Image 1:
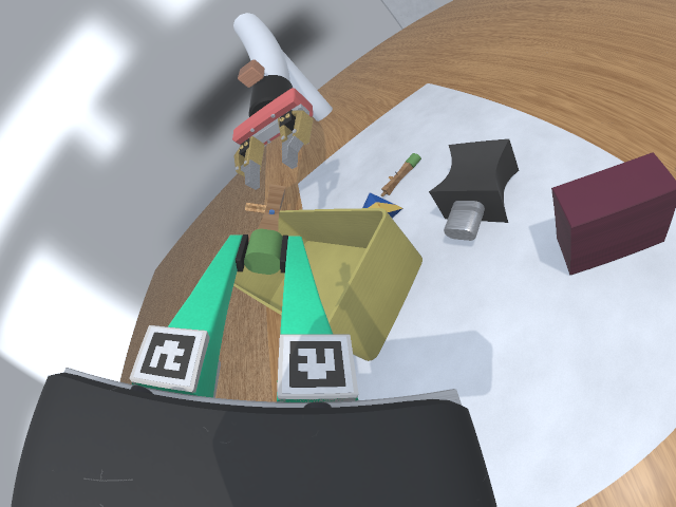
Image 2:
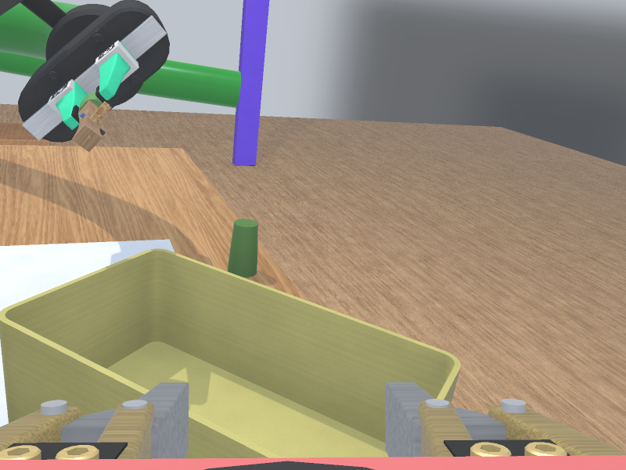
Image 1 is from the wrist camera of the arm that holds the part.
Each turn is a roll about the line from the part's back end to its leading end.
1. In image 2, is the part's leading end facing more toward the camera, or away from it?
toward
